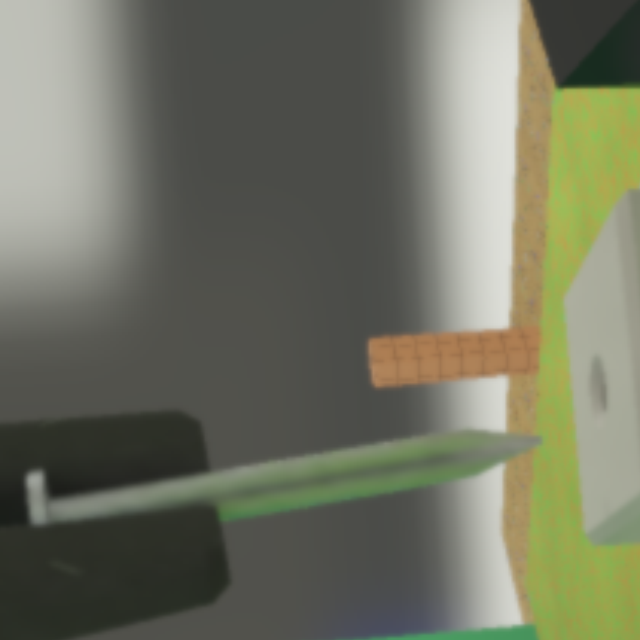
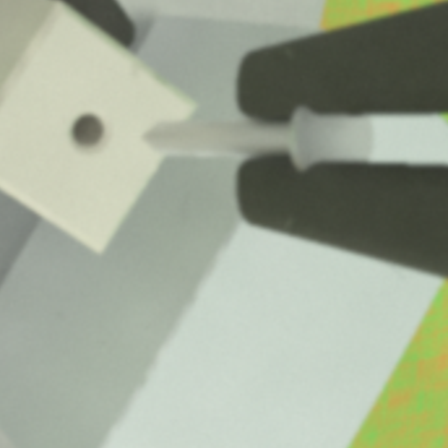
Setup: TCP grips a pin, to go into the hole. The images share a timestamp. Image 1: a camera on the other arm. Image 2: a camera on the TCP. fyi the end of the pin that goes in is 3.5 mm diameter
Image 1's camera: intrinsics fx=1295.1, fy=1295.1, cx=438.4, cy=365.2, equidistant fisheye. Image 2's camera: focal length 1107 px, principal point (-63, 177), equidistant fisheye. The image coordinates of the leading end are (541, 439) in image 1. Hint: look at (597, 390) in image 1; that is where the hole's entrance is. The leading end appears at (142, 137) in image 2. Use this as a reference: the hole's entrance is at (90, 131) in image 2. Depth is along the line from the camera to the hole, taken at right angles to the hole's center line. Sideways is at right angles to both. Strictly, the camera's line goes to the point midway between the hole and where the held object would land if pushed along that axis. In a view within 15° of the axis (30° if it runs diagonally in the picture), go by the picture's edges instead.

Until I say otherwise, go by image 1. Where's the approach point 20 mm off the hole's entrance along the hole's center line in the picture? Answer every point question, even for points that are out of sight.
(311, 402)
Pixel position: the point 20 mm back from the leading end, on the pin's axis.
(267, 488)
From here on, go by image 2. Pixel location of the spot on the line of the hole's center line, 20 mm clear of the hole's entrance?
(169, 166)
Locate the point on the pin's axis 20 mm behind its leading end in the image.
(235, 137)
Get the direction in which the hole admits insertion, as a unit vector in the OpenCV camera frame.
[-0.24, -0.20, 0.95]
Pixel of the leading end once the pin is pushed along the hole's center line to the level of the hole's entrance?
(129, 132)
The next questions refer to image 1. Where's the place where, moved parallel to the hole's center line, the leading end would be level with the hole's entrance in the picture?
(590, 437)
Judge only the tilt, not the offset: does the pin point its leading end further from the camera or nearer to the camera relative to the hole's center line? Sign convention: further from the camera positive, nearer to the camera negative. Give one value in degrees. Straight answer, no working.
+7
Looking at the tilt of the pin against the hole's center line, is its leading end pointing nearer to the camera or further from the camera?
further
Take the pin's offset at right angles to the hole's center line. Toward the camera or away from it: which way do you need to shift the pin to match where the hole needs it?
Toward
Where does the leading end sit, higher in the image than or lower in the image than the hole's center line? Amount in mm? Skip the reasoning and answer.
lower, 3 mm
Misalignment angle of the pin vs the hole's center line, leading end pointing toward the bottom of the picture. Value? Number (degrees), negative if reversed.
-7
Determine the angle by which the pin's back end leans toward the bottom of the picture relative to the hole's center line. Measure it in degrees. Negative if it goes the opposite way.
+7
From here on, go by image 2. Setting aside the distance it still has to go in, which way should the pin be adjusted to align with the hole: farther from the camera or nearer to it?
Nearer
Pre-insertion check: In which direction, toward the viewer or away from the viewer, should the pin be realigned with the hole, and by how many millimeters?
Toward the viewer, 4 mm
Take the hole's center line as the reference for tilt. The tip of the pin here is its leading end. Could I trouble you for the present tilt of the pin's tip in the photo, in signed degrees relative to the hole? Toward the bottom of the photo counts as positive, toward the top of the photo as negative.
+9°
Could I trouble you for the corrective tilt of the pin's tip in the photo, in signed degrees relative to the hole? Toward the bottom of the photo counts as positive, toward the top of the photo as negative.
-9°
